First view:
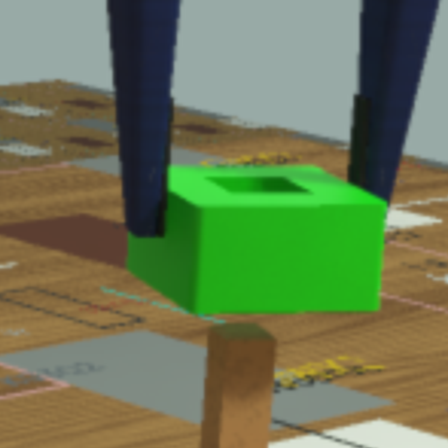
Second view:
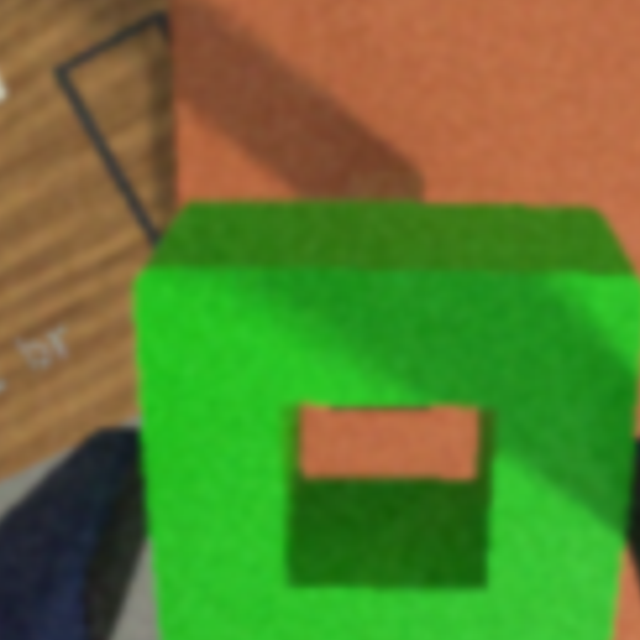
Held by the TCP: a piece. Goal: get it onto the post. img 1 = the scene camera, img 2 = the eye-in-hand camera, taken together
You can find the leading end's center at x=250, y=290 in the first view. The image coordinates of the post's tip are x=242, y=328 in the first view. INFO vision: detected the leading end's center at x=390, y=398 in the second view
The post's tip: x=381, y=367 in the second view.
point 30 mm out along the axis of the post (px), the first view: x=256, y=145
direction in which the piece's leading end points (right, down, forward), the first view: [-0.05, 0.98, 0.21]
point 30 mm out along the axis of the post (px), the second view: x=374, y=550
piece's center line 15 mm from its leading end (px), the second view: x=387, y=485
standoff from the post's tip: 6.3 mm
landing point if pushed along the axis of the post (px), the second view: x=390, y=367
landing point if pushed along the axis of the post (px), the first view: x=247, y=328
